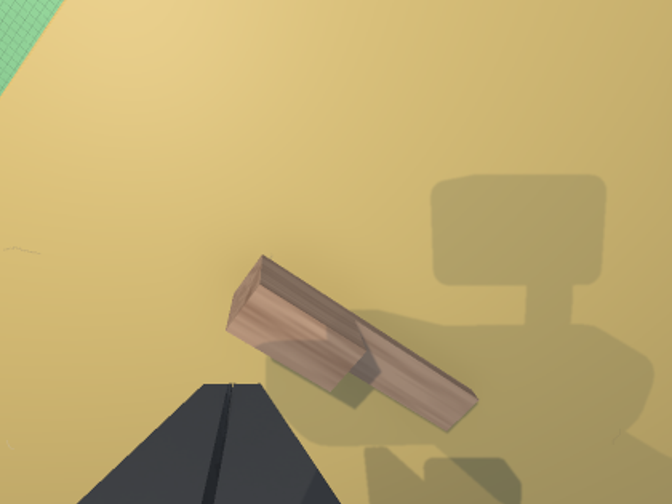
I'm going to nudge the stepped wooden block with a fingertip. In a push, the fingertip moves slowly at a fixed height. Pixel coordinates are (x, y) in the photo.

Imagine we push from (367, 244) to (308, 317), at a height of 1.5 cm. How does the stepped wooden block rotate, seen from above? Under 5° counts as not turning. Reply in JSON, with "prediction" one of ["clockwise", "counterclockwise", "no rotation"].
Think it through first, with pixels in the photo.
In the photo, it goes mostly down.
The center of mass is at (326, 336).
The push's line passes left of the center of mass.
Pushing down, left of the center of mass, turns it counterclockwise.
Answer: {"prediction": "counterclockwise"}
